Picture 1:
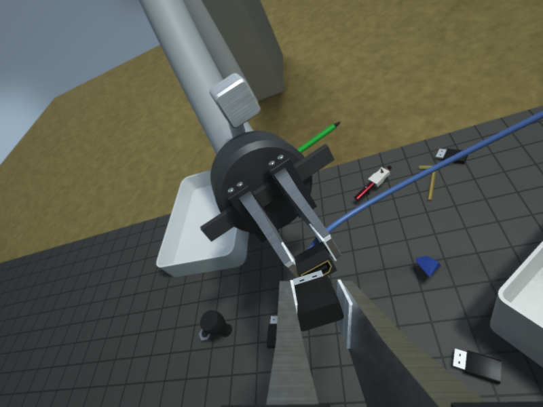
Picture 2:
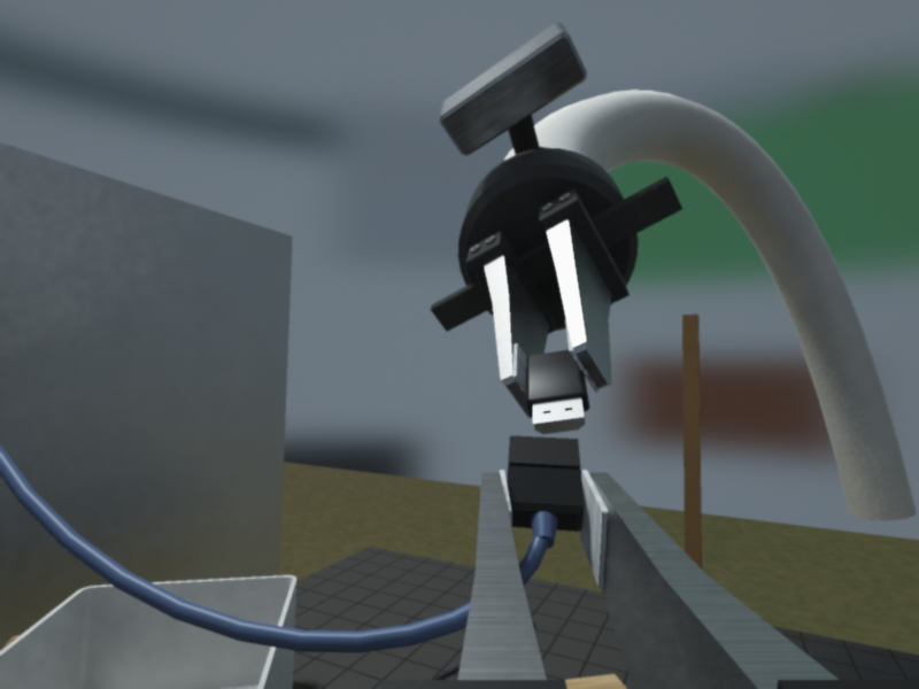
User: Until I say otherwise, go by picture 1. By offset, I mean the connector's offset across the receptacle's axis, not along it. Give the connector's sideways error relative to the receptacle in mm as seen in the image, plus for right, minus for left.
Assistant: -5.0 mm

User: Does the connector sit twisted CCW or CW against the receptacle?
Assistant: It sits twisted 12.2° CW.
